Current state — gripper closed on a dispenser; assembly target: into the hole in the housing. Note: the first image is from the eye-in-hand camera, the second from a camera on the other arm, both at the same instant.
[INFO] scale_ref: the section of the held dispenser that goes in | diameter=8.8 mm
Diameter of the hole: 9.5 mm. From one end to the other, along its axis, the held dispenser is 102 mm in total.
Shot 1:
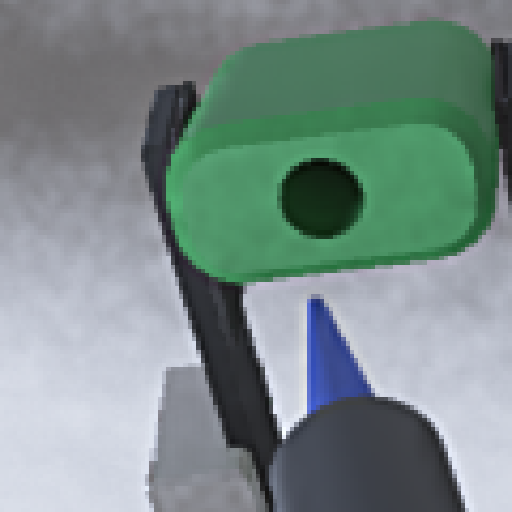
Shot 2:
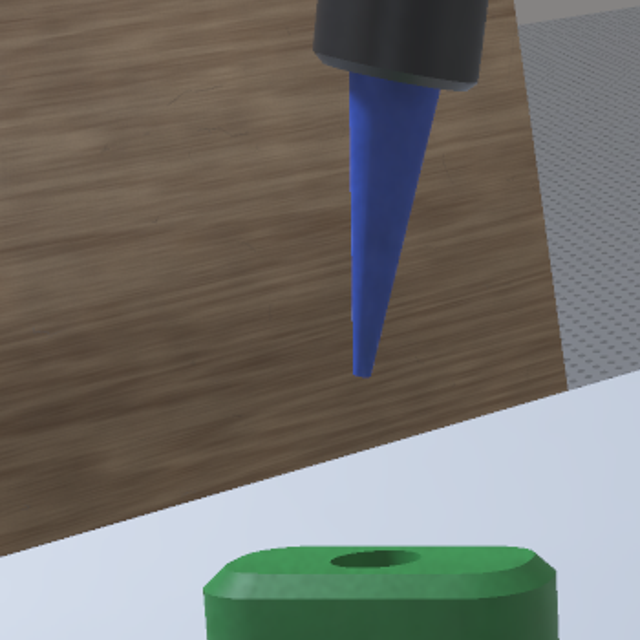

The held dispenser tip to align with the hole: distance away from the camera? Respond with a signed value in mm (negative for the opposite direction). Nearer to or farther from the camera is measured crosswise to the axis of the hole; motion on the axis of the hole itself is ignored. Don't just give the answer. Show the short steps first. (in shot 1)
Shot 1: tip at (316, 303), hole at (321, 198)
Shot 2: tip at (362, 375), hole at (376, 558)
Let g be the gap along the axis, d the offset away from shot 1's camera, and s the offset to the right in shot 1
s ≈ 2.3 mm
In shot 1 it looks 10.3 mm out along the axis: 0.37 g + 0.93 d - 0.01 s = 10.3
In shot 2 it looks 19.3 mm out along the axis: 0.98 g - 0.14 d - 0.13 s = 19.3
Solving: g = 20.4 mm, d = 3.0 mm
=> -3.0
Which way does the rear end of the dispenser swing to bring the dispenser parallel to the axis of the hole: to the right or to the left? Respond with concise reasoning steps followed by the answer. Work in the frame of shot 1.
Tip at (316, 303)
30 mm back along its center line: (357, 463)
If it were straight, that would be at (281, 443)
The difference has a component of 78.7 px to the right
At about 11.4 px/mm, that's 78.7 / 11.4 = 6.9 mm
Its rear end leans asin(6.9 / 30) = 13° that way, so its tip points to the left
=> Left
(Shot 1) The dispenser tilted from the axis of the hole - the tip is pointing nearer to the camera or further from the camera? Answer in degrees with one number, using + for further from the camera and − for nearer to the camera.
-1
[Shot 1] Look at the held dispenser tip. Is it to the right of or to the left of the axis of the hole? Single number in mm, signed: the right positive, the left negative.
2.3
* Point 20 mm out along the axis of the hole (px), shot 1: (301, 270)
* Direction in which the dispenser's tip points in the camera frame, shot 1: [-0.22, -0.54, 0.81]
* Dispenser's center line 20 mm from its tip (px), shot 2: (383, 183)
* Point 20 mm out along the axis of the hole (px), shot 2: (365, 375)
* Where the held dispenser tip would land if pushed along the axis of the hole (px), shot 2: (373, 565)
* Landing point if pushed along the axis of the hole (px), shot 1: (335, 228)
